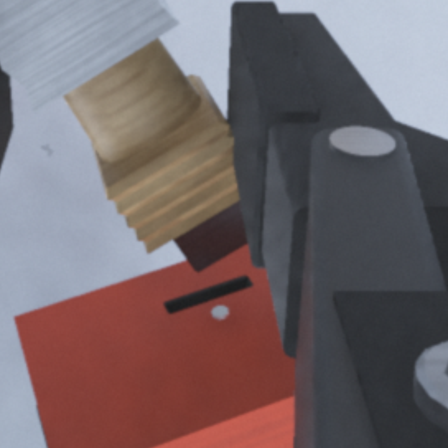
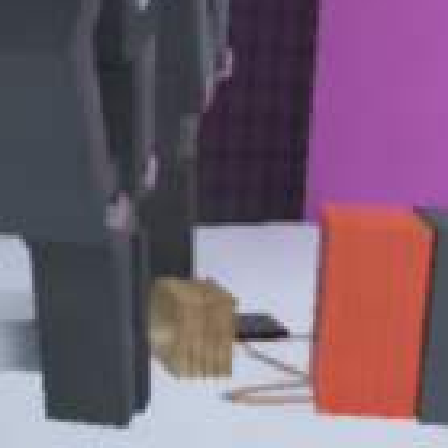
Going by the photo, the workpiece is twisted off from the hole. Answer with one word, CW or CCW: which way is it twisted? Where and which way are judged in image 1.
CW
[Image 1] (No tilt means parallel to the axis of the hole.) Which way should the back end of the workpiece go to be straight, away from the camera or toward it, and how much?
Away from the camera, 5 degrees.
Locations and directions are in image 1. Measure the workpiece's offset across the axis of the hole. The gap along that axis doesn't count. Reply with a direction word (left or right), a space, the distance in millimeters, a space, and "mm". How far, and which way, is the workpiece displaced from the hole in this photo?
right 3.7 mm
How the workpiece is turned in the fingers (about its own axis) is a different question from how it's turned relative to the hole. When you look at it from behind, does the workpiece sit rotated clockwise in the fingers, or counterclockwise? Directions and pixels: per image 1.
counterclockwise
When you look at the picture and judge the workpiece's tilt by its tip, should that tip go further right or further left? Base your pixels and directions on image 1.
The tip should go further left.
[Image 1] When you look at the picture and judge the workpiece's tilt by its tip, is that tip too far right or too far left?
The tip is too far right.
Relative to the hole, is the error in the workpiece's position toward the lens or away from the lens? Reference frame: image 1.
Away from the lens
